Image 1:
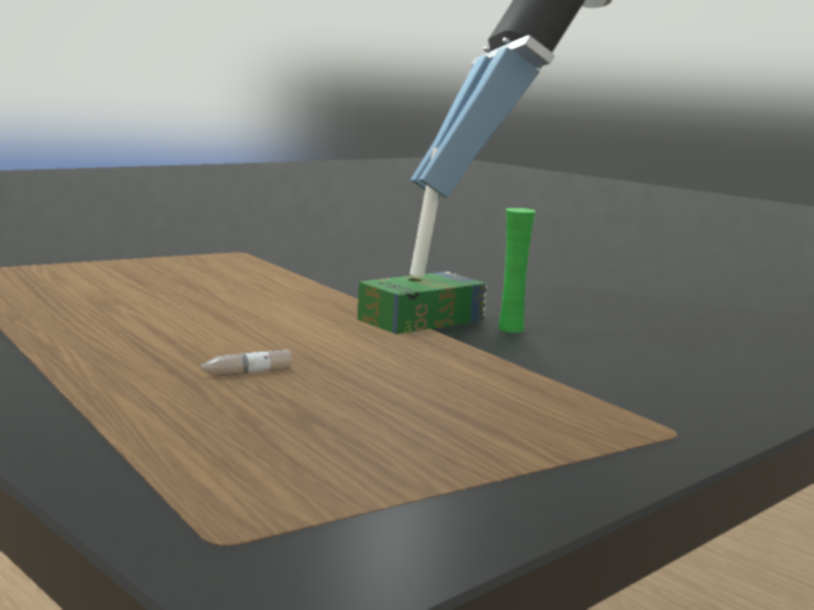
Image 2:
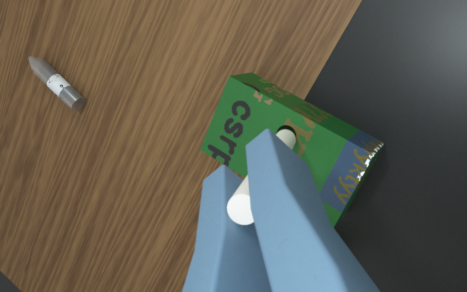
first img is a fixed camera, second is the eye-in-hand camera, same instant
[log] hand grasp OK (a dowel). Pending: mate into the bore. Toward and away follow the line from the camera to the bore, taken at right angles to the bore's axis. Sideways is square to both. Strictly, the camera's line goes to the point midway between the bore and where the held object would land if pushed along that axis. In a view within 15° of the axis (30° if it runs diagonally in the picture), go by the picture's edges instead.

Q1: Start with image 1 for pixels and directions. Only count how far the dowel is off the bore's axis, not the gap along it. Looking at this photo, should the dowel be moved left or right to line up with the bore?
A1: It should be moved left.
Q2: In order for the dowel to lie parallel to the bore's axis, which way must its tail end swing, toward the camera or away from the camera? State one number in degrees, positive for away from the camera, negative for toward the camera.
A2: -10
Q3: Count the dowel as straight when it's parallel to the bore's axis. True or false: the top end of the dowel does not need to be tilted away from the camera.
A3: True
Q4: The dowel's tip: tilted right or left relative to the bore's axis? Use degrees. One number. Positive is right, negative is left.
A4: -7
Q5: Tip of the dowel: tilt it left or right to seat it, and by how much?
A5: Right by 7°
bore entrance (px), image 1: (414, 279)
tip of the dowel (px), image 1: (416, 275)
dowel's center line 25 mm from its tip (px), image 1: (424, 234)
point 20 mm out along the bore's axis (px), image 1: (416, 247)
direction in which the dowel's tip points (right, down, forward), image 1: [-0.18, 0.98, 0.06]
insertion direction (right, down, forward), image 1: [-0.05, 0.97, 0.23]
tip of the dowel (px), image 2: (285, 139)
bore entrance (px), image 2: (286, 135)
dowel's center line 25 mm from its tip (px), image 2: (275, 156)
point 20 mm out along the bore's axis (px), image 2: (267, 145)
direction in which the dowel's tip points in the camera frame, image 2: [0.24, -0.24, 0.94]
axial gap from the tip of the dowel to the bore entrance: 3 mm
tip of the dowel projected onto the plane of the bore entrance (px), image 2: (287, 138)
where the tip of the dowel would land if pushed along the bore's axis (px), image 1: (416, 280)
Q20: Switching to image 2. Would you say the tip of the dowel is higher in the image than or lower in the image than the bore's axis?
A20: lower
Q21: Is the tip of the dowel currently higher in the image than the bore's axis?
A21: no
